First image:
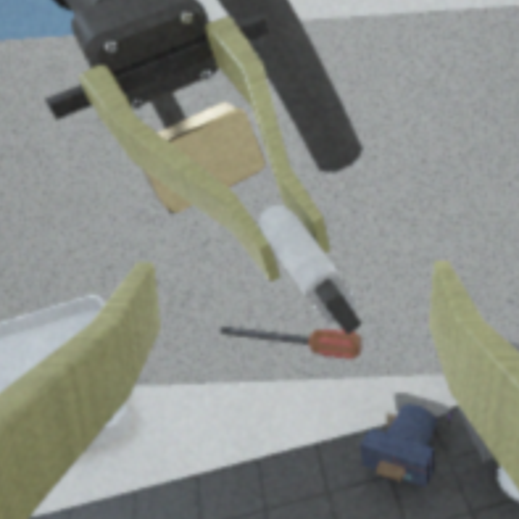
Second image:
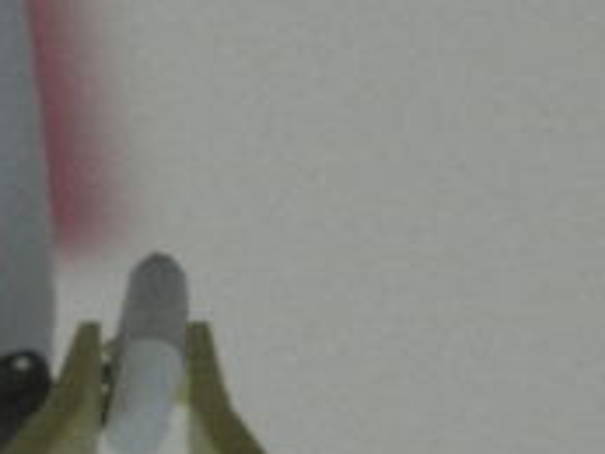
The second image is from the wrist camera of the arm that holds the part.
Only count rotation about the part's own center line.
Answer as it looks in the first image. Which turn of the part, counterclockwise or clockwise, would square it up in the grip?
clockwise
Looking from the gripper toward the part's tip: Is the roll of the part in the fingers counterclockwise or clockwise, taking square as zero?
clockwise
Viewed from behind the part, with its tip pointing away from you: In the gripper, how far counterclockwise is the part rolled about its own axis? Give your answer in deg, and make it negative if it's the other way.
-13
